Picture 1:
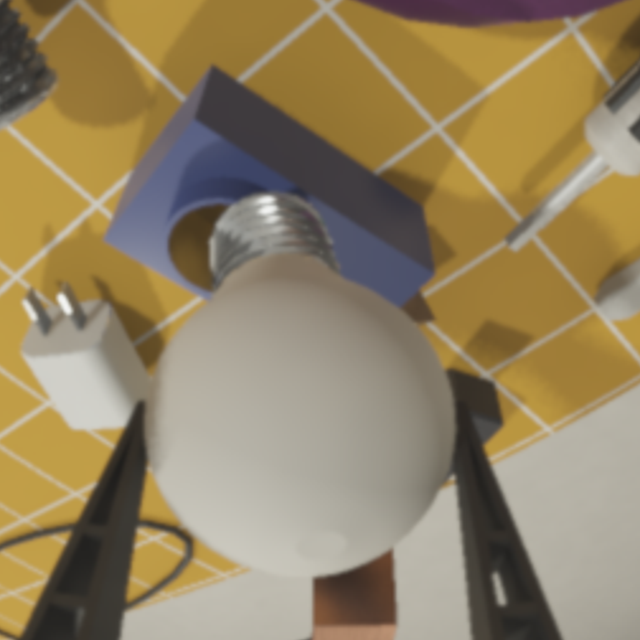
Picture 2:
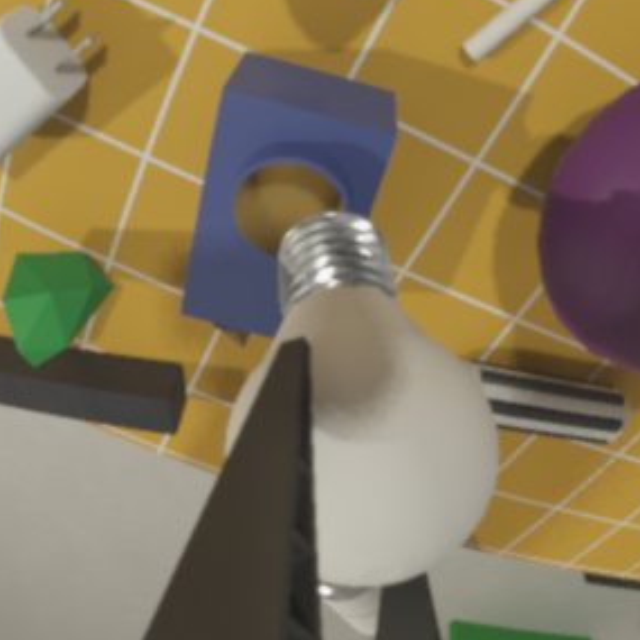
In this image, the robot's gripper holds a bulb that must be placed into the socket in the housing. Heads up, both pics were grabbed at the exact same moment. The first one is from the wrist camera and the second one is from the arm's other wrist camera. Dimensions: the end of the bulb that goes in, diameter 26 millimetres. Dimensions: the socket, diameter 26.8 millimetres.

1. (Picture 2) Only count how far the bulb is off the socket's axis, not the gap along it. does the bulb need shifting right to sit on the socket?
no
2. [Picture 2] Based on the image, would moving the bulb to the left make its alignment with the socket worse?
No
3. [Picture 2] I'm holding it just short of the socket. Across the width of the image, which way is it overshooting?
To the right.
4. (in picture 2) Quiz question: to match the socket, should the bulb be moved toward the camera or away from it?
Toward it
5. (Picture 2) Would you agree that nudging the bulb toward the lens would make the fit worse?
No
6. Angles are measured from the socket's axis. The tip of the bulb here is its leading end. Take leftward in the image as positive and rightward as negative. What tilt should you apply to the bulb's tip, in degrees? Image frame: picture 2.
-10°
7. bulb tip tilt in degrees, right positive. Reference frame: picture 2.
-10
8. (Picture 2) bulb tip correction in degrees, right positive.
10
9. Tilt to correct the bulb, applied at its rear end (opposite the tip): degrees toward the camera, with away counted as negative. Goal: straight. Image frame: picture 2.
4°
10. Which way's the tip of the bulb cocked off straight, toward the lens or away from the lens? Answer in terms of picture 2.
Toward
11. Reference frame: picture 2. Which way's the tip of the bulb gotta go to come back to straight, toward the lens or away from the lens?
Away
